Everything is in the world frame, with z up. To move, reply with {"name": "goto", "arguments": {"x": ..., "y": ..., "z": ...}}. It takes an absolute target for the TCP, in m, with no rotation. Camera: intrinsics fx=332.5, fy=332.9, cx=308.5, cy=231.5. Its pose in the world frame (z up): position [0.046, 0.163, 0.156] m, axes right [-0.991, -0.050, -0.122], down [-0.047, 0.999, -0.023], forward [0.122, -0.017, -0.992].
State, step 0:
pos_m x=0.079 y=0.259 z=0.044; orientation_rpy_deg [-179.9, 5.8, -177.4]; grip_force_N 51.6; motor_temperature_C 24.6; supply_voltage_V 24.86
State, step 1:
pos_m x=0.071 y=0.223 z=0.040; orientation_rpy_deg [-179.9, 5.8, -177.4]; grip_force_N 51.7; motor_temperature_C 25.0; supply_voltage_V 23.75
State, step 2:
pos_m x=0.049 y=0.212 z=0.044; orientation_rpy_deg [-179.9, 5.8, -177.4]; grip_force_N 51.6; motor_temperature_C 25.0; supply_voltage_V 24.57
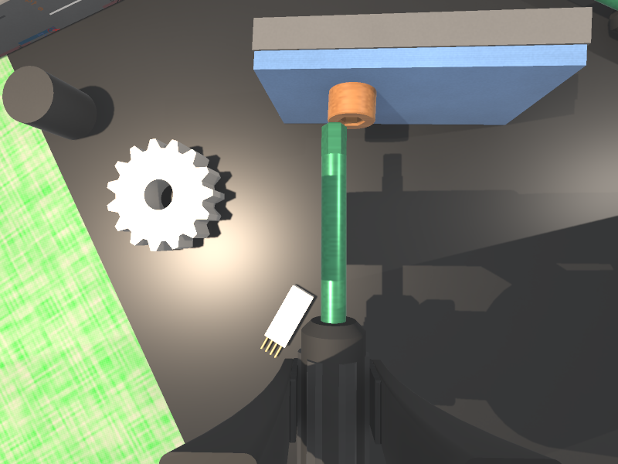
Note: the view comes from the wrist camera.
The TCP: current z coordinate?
0.044 m
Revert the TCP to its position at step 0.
{"name": "goto", "arguments": {"x": 0.079, "y": 0.259, "z": 0.044}}
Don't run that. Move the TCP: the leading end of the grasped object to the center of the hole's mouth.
{"name": "goto", "arguments": {"x": 0.044, "y": 0.205, "z": 0.027}}
